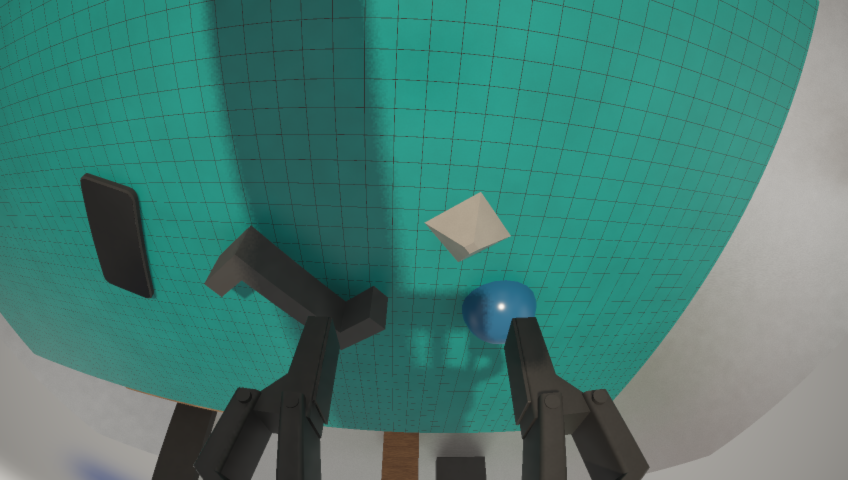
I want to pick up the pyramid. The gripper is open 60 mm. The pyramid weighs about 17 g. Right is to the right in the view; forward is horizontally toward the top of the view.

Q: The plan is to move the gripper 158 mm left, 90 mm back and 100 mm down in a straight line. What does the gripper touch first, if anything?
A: Nothing
